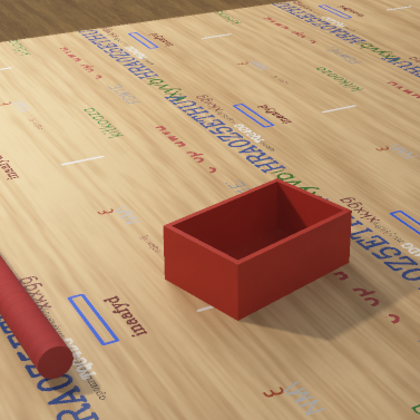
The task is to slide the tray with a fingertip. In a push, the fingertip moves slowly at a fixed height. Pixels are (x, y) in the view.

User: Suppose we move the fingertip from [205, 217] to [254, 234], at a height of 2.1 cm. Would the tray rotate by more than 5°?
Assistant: Yes
